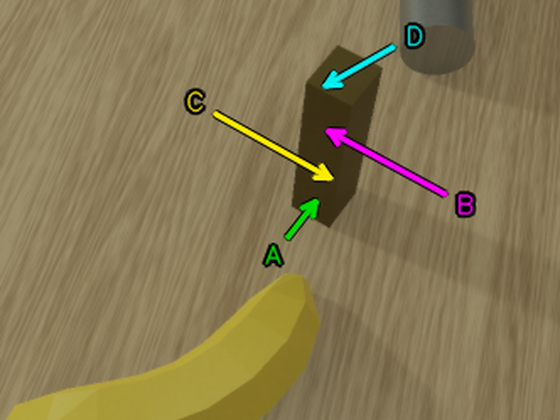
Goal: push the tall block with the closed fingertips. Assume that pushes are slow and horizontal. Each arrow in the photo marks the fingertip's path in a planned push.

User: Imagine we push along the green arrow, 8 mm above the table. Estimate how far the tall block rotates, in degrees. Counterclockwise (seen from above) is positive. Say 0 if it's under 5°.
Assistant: 0
